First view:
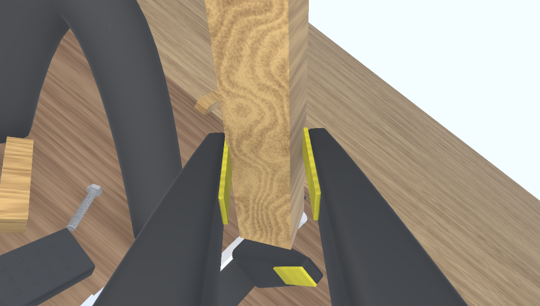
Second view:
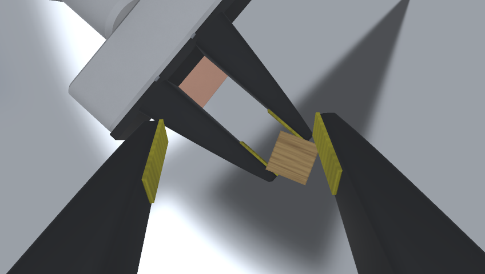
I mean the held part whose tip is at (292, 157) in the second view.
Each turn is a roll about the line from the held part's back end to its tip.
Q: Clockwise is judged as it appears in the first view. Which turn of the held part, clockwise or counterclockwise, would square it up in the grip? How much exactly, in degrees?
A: Counterclockwise, 20.0 degrees
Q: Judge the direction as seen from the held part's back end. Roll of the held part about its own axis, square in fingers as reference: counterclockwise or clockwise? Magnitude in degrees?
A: Clockwise, 20.0 degrees
